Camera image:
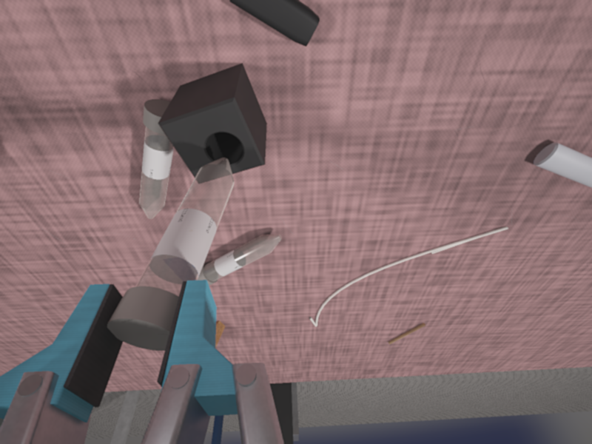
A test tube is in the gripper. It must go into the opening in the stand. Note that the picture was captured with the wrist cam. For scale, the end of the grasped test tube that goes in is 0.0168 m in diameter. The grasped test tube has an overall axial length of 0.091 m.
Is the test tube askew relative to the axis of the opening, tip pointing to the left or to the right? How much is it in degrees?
Right, 7 degrees
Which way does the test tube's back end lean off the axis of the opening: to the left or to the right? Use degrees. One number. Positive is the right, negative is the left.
-7
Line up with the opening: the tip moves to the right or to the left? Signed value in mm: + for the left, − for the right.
+1
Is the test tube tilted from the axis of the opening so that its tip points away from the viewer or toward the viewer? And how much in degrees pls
Toward, 3 degrees
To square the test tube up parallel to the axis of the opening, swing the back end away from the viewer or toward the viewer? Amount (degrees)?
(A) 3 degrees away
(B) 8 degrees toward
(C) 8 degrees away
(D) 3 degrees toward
D
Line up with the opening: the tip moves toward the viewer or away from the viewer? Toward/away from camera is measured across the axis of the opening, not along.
Toward
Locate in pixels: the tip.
(224, 161)
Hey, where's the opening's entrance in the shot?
(224, 149)
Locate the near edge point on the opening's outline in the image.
(227, 133)
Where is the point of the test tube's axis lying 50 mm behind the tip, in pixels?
(190, 234)
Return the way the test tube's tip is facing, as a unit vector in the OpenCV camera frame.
[0.09, -0.70, 0.71]
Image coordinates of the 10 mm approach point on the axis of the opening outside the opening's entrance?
(221, 160)
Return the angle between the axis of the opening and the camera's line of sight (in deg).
32 degrees
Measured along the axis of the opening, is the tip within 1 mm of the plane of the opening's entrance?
No
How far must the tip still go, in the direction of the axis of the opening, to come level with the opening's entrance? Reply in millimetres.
5 mm
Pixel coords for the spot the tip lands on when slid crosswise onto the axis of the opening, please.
(223, 154)
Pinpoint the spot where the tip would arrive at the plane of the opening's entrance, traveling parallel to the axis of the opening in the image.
(225, 156)
